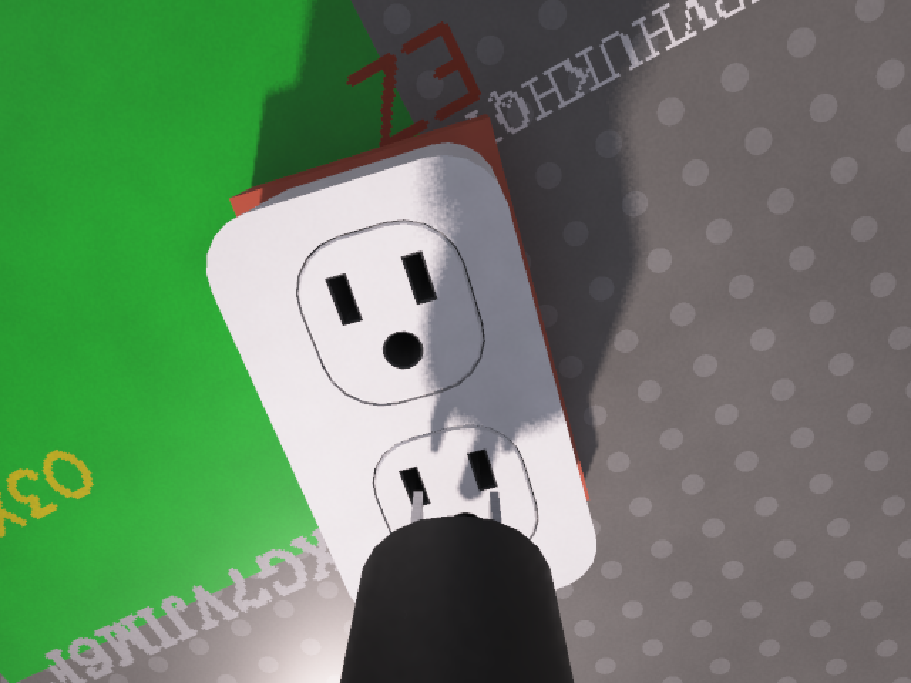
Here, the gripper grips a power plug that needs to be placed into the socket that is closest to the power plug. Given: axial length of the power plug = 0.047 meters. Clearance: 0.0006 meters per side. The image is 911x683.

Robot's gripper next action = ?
Twist the power plug 17° anticlockwise, as seen from its back end. Move the power plug 1 mm nearer to the camera. Then push it straight in.
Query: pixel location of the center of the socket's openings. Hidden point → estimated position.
[456, 502]
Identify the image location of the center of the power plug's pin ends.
[456, 530]
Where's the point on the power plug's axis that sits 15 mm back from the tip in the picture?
[456, 593]
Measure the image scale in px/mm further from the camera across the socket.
4.6
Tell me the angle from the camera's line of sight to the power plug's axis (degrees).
37
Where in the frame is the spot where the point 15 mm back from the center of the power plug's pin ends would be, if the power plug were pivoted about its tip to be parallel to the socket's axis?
[455, 594]
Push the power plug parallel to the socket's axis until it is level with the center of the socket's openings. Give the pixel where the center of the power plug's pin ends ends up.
[456, 505]
